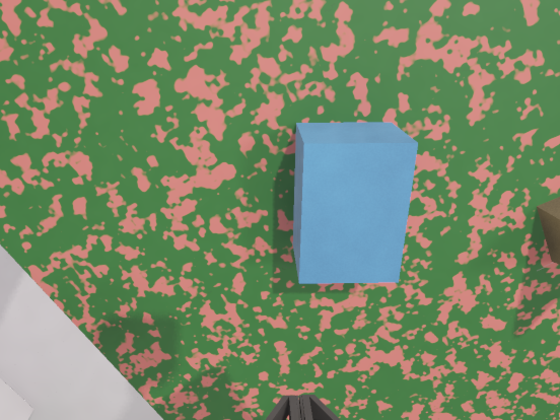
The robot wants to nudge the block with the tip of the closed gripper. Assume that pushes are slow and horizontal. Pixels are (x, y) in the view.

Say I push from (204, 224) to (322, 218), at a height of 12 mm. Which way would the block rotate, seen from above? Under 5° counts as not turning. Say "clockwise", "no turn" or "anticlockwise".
anticlockwise
